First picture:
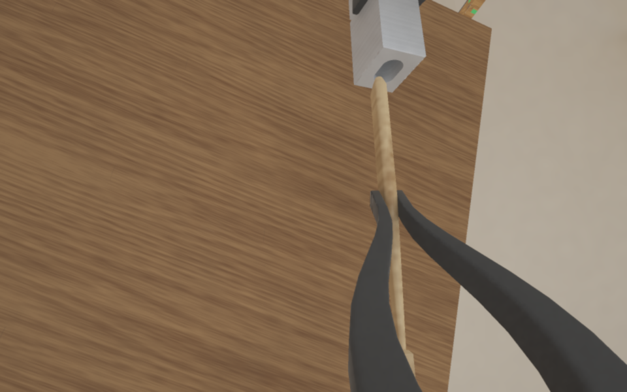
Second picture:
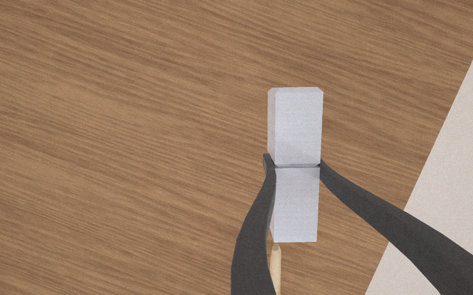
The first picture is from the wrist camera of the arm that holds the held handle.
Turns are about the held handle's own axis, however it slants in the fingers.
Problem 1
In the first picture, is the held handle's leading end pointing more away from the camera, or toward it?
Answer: away
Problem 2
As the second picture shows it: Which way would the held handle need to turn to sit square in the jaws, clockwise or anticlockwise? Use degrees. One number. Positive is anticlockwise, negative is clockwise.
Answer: -4
